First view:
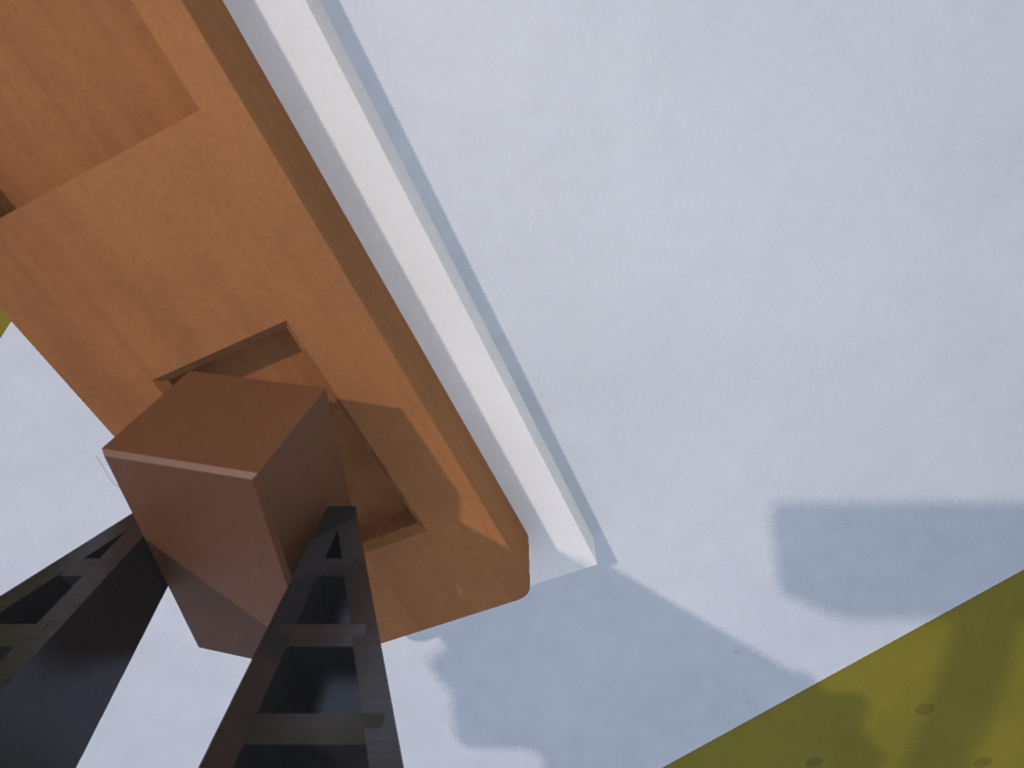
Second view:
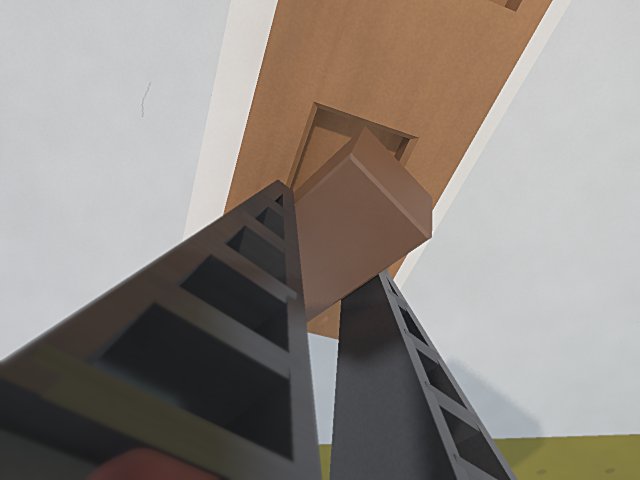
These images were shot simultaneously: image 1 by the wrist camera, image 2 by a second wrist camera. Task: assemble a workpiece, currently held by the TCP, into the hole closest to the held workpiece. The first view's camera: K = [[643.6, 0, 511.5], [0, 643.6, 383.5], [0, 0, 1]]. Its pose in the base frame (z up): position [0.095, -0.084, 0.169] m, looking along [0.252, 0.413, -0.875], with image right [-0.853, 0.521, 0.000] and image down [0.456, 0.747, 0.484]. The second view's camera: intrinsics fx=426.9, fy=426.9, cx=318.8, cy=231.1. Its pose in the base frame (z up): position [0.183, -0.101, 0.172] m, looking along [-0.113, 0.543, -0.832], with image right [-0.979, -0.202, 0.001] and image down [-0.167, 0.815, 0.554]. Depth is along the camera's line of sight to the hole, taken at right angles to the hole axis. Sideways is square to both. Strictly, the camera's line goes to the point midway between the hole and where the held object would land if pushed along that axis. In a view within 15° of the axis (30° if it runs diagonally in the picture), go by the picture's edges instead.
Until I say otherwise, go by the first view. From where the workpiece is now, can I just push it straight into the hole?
Not yet. Tilt the workpiece's tail end 8° right and 11° towards the camera, pivoting on its leading end. Twist it 24° counterclockwise, as seen from its tail end. Then push it straight in.
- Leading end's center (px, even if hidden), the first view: [289, 482]
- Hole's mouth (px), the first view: [298, 460]
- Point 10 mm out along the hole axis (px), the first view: [282, 494]
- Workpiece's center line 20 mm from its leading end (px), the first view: [225, 570]
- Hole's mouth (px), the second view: [332, 204]
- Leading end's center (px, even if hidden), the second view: [333, 216]
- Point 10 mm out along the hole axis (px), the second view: [333, 223]
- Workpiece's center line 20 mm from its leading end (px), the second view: [315, 256]
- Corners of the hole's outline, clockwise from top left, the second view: [317, 109], [411, 141], [344, 277], [266, 256]
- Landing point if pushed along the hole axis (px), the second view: [332, 204]
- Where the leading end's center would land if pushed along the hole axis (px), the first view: [299, 461]
